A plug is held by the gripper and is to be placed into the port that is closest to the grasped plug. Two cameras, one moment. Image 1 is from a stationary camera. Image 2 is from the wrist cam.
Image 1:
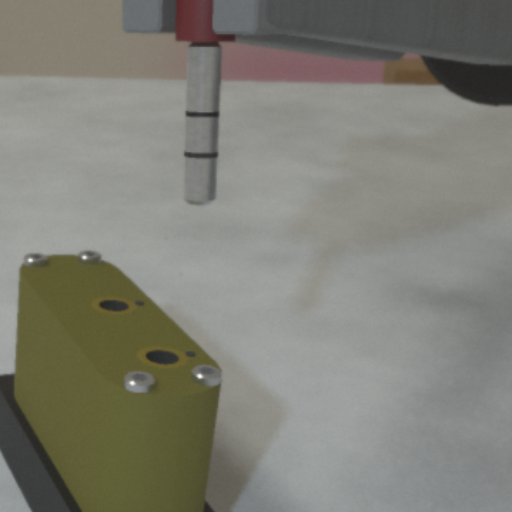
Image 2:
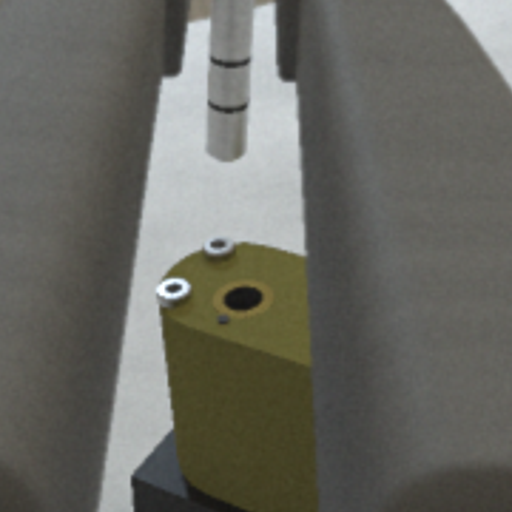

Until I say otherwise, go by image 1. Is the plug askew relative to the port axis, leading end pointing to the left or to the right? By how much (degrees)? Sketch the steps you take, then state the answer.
Leading end at [199, 203]
30 mm back along its center line: [205, 41]
If it were straight, that would be at [218, 43]
The difference has a component of 13.5 px to the left
At about 5.5 px/mm, that's 13.5 / 5.5 = 2.5 mm
Its back end leans asin(2.5 / 30) = 5° that way, so its leading end points to the right
So: 5 degrees right
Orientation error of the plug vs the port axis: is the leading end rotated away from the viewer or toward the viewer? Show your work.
If it were straight, the plug would be seen about 74° from end-on
It's seen about 80° from end-on
Its back end leans 80 - 74 = 6° away from the viewer, so its leading end points toward the viewer
So: toward
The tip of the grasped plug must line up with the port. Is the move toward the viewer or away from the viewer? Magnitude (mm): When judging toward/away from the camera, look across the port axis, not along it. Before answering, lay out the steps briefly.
Image 1: leading end at [199, 203], port at [162, 357]
Image 2: leading end at [225, 154], port at [243, 298]
Let g be the gap along the axis, d the offset away from image 1's camera, and s the offset to the right in image 1
s ≈ 3.7 mm
In image 1 it looks 30.4 mm out along the axis: 0.91 g + 0.42 d = 30.4
In image 2 it looks 21.1 mm out along the axis: 0.81 g - 0.51 d - 0.28 s = 21.1
Solving: g = 30.8 mm, d = 5.6 mm
So: 5.6 mm toward
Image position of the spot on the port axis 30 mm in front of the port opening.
[178, 213]
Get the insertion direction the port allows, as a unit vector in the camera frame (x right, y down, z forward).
[-0.08, 0.91, 0.41]
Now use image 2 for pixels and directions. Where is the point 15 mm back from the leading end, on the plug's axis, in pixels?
[229, 66]
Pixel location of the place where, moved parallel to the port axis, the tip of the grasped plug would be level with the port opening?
[242, 324]
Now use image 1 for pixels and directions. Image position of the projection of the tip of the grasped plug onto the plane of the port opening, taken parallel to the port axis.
[181, 347]
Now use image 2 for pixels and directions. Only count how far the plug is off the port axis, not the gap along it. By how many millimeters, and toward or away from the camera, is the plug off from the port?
6.8 mm toward the camera.
